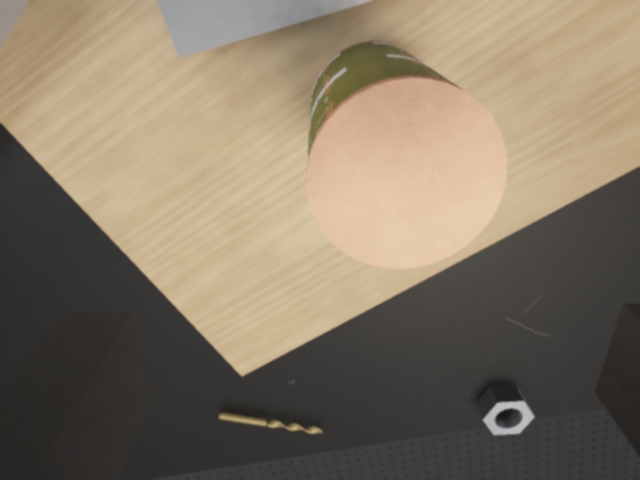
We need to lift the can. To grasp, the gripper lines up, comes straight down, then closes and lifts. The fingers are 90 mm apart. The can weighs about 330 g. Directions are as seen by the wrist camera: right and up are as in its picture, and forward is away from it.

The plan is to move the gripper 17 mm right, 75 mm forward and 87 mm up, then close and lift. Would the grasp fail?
Yes.

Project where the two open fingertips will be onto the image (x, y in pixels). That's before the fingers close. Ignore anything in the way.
(269, 53) and (528, 49)

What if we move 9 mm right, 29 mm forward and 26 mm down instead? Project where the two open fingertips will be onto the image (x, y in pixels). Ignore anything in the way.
(218, 430) and (572, 425)
